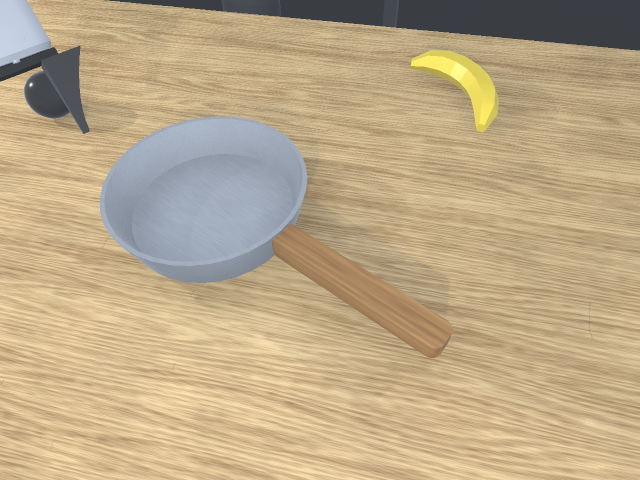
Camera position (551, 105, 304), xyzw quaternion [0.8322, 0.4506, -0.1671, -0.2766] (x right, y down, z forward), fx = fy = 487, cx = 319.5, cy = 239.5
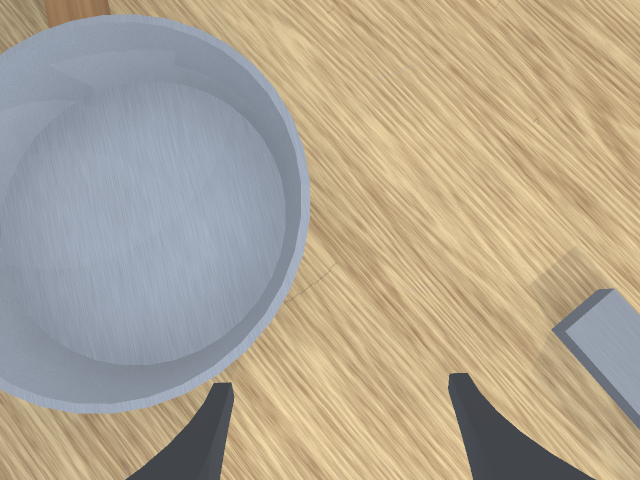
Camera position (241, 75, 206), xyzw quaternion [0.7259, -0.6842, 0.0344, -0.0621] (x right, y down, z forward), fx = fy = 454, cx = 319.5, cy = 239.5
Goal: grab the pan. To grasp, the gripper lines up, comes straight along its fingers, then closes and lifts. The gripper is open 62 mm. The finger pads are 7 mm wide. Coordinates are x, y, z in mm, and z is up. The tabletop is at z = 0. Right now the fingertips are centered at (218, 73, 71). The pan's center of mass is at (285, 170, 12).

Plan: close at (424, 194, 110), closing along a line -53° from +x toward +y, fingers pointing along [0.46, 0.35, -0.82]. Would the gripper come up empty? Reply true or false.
true
